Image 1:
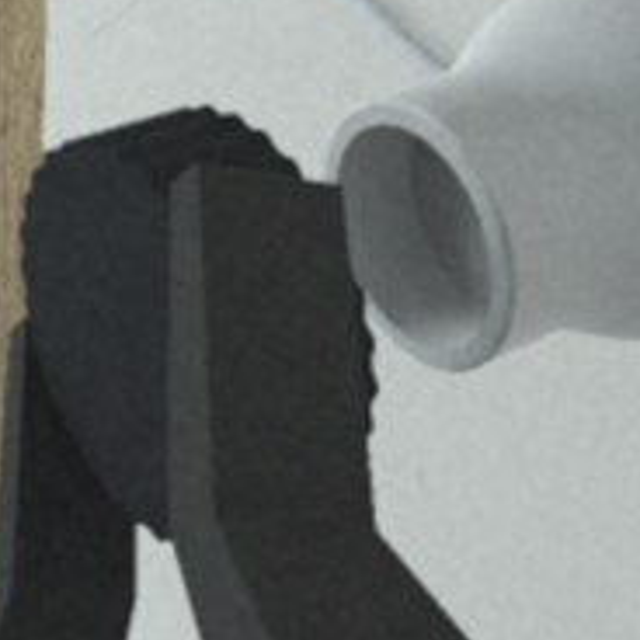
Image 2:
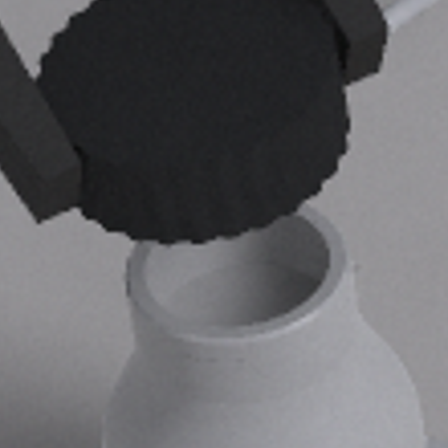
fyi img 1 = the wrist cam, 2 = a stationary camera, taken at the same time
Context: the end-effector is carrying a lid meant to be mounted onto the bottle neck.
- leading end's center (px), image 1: (240, 300)
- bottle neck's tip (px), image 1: (408, 237)
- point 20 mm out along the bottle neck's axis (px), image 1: (221, 312)
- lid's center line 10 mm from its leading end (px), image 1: (137, 341)
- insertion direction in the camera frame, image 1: [0.83, -0.25, 0.49]
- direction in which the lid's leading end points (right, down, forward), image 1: [0.81, -0.23, 0.54]
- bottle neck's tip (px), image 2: (237, 264)
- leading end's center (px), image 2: (202, 142)
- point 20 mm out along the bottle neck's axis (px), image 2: (216, 128)
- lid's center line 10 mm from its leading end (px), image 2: (187, 74)
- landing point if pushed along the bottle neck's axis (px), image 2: (222, 271)
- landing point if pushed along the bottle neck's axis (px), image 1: (418, 229)
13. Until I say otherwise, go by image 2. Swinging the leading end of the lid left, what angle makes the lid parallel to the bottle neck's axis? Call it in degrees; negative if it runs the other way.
3.0
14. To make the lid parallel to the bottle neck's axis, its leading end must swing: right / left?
left
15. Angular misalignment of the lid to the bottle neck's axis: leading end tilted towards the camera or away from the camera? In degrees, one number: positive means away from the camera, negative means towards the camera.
1.3
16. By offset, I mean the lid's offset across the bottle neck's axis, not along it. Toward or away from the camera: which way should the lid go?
Away from the camera
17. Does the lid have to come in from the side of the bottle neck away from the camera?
No
